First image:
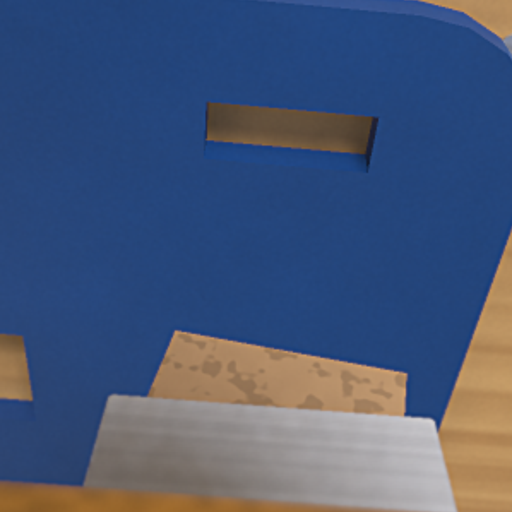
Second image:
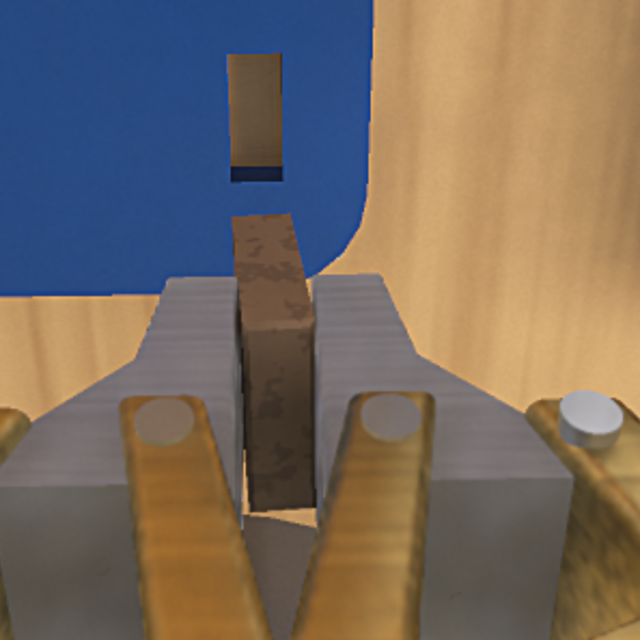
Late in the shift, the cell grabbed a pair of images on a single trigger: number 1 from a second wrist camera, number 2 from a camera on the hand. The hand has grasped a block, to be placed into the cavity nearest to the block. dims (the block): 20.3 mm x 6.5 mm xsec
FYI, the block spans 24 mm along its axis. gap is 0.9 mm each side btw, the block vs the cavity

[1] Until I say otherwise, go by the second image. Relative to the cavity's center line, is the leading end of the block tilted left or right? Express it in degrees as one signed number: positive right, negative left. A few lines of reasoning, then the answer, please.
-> Leading end at (263, 294)
20 mm back along its center line: (277, 395)
If it were straight, that would be at (263, 422)
The difference has a component of 13.7 px right
At about 10.37 px/mm, that's 13.7 / 10.37 = 1.3 mm
Its tail end leans asin(1.3 / 20) = 4° that way, so its leading end points left
=> -4

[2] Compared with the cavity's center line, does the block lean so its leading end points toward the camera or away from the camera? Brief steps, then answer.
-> If it were straight, the block would be seen about 37° from end-on
It's seen about 29° from end-on
Its tail end leans 37 - 29 = 8° toward the camera, so its leading end points away from the camera
=> Away
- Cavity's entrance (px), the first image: (289, 138)
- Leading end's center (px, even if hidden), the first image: (286, 375)
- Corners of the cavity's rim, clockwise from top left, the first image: (206, 101), (379, 117), (367, 172), (203, 158)
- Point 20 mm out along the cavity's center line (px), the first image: (288, 229)
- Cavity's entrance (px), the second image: (255, 119)
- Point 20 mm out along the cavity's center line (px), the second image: (254, 188)
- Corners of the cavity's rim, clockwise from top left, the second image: (225, 54), (281, 53), (282, 181), (230, 182)
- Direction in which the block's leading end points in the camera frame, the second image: [-0.07, -0.29, 0.95]
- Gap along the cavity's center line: 43.5 mm
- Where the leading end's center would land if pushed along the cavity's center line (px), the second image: (262, 118)
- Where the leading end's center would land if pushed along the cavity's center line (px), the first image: (288, 130)

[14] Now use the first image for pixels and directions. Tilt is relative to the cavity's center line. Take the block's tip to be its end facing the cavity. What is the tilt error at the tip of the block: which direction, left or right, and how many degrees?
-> Right, 9°
